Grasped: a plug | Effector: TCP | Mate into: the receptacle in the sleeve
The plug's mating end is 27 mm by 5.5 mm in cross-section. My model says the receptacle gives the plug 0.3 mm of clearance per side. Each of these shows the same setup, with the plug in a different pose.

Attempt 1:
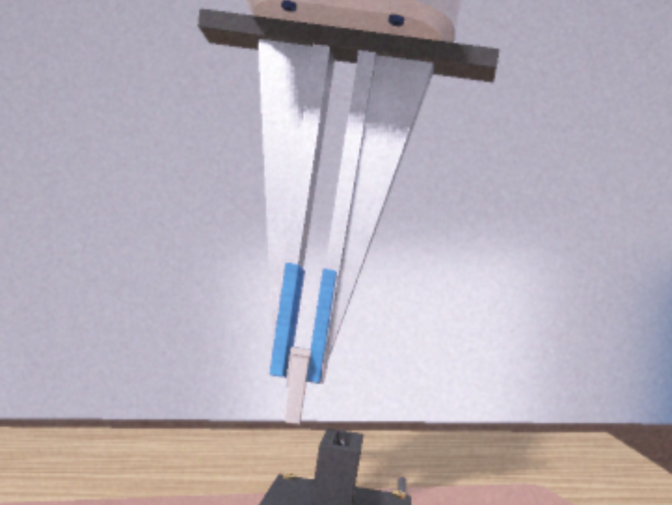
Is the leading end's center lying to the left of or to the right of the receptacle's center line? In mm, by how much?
18.9 mm left

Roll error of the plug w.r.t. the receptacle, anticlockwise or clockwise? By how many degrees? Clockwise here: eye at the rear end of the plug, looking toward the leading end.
4 degrees anticlockwise

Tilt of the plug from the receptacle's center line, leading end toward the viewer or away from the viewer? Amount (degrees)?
3 degrees toward
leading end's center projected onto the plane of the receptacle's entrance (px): (292, 428)

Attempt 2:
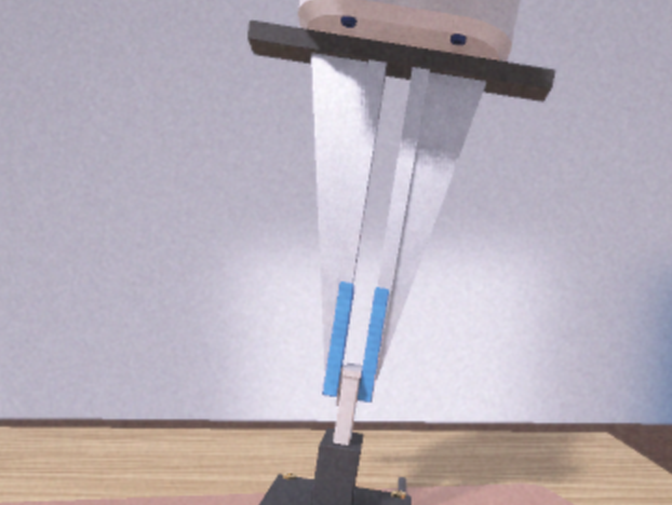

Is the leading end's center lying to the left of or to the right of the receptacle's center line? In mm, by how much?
0.0 mm

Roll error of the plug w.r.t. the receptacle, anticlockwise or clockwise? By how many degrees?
0 degrees

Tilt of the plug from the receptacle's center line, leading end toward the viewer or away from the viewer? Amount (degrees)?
0 degrees
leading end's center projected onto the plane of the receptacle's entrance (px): (342, 438)

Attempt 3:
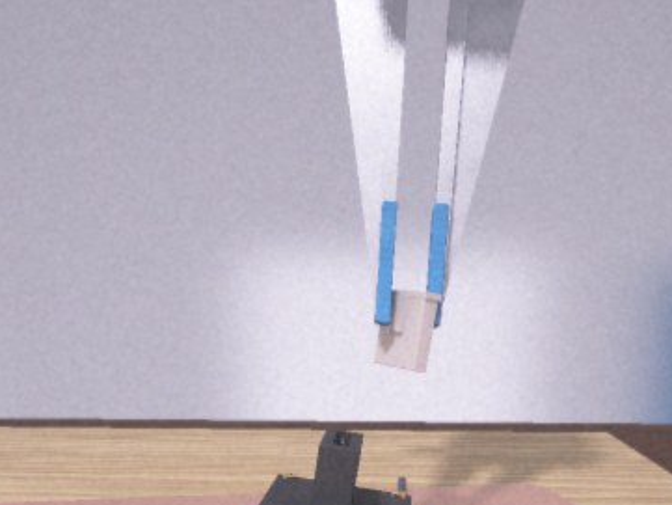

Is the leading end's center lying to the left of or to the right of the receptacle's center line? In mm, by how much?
15.6 mm right

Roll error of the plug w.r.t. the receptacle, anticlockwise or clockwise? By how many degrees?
31 degrees anticlockwise

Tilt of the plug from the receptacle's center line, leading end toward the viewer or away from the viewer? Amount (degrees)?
3 degrees toward
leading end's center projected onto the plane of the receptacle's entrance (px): (385, 446)

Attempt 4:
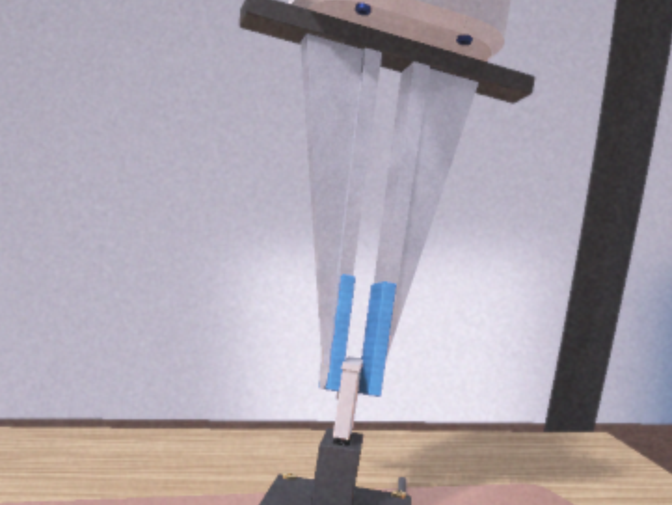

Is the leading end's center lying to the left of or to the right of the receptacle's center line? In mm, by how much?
0.2 mm left

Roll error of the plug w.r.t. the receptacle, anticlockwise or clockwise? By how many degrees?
1 degree clockwise

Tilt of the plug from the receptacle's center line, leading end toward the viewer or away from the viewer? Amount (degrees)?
0 degrees
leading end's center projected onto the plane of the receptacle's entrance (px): (342, 438)

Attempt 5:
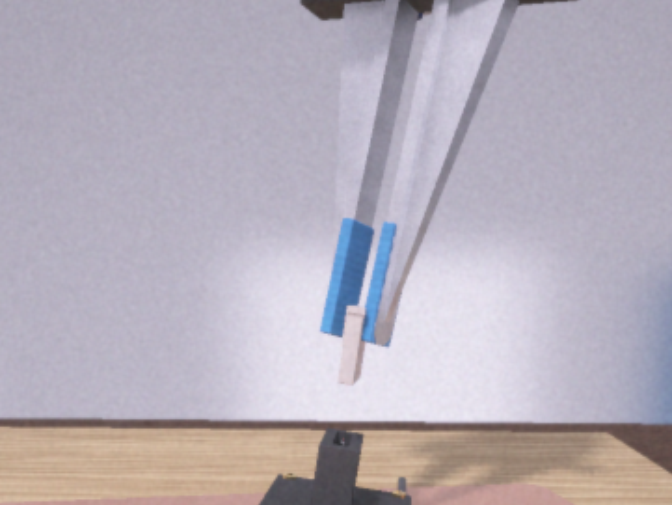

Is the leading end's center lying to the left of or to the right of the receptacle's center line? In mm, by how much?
0.9 mm left

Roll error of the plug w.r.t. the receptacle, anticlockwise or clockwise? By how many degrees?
3 degrees clockwise

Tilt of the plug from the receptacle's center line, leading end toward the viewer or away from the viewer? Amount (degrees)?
0 degrees
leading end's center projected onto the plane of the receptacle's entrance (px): (340, 437)
